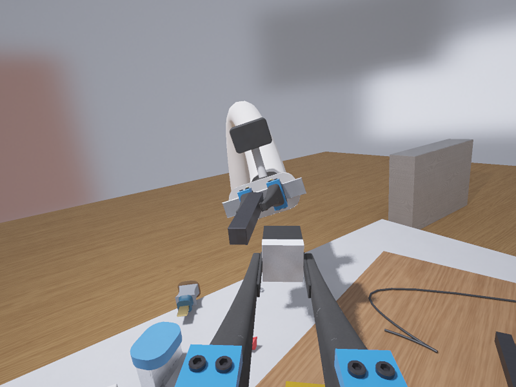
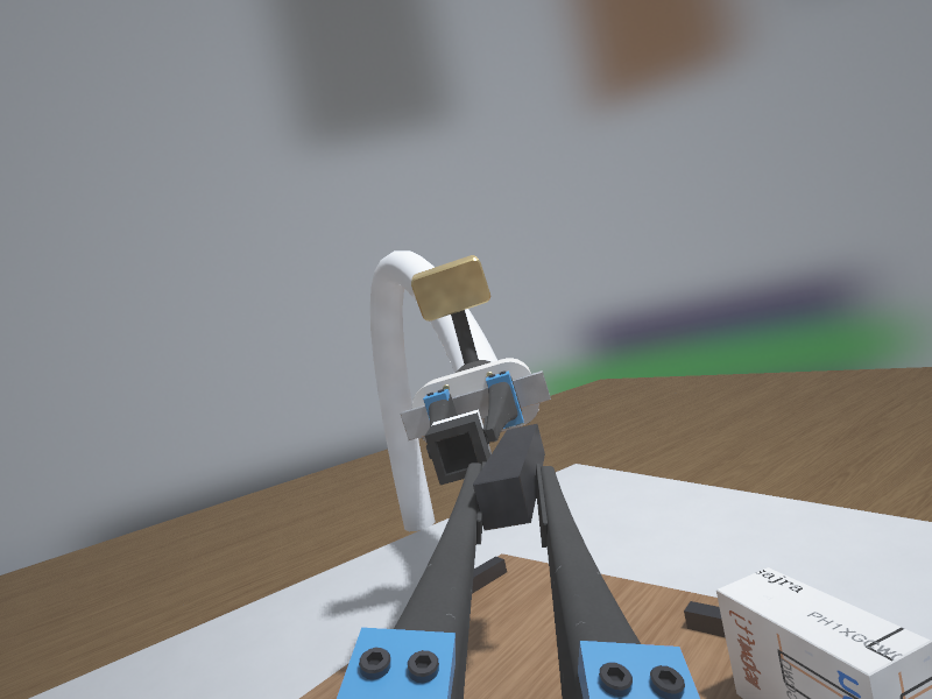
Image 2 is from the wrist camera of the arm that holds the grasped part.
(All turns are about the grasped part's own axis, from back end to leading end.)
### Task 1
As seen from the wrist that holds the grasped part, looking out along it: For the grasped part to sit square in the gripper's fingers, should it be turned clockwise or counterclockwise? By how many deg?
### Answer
Clockwise, 15 deg
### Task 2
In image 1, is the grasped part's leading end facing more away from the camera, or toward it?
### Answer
Toward
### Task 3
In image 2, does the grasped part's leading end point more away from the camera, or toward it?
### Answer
Away
